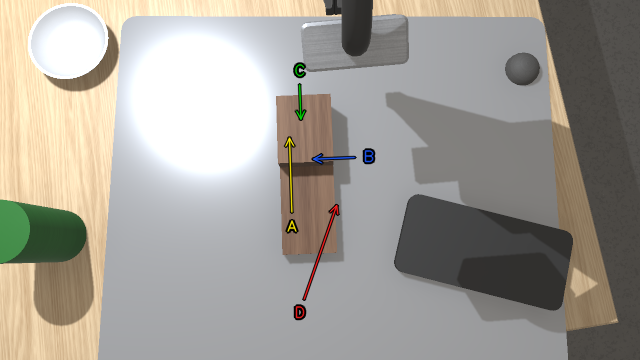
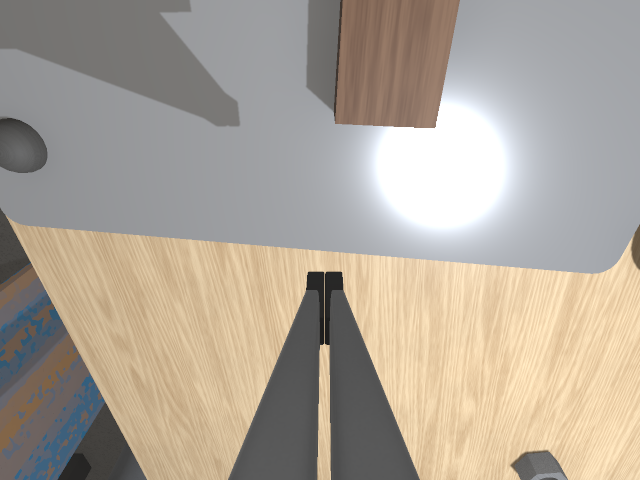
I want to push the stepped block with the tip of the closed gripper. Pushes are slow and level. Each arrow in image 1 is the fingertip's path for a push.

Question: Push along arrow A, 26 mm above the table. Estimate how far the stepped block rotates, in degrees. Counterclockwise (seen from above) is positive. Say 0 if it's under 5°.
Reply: -11
